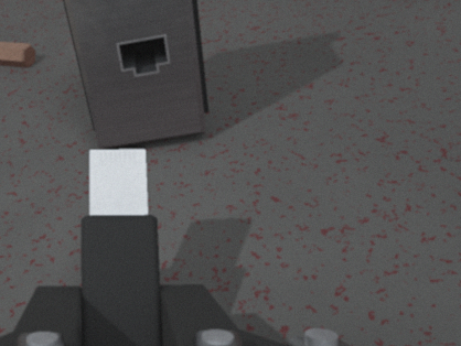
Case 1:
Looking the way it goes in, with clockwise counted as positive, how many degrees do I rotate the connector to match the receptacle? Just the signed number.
-11

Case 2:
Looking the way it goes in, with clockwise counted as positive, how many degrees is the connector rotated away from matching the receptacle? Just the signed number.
+11

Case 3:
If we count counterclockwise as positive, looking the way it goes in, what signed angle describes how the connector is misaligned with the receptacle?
-11°

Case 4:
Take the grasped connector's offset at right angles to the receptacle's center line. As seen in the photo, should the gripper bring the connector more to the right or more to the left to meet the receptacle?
It should bring it more to the right.

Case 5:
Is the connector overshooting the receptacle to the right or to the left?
left

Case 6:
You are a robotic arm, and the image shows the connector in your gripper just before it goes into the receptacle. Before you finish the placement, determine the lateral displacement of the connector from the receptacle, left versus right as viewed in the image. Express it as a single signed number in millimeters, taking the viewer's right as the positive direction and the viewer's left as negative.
-7.7 mm

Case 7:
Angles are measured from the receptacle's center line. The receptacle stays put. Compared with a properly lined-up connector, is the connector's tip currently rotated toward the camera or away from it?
The tip is rotated 34° toward the camera.
